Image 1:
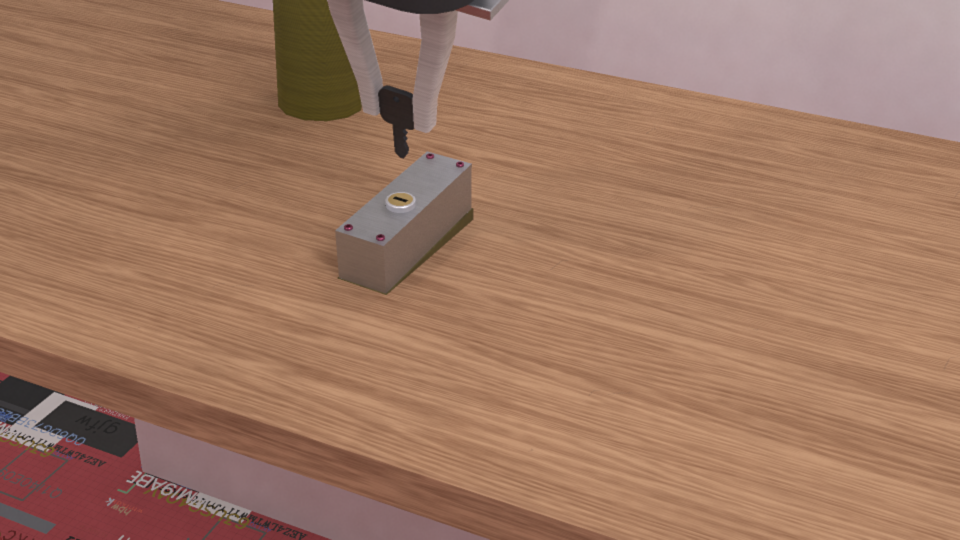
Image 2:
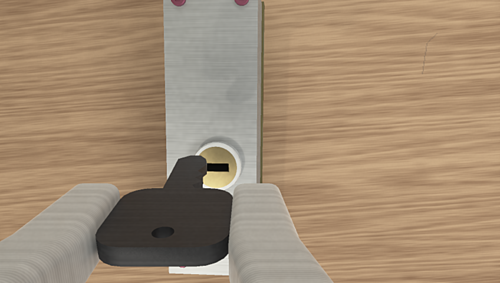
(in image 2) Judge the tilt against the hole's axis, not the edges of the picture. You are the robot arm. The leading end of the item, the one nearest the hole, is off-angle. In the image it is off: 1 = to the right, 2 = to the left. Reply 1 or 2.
2
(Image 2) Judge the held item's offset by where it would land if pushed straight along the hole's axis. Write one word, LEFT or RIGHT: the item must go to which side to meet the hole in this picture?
RIGHT
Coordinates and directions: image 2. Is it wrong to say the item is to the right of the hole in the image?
Yes
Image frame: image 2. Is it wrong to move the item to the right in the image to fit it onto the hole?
No
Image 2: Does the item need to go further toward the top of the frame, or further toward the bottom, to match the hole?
Further toward the bottom
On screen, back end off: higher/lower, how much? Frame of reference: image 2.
Lower, 10°
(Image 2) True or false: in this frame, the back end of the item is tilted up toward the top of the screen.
False
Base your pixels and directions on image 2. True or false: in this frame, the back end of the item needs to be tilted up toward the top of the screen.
True
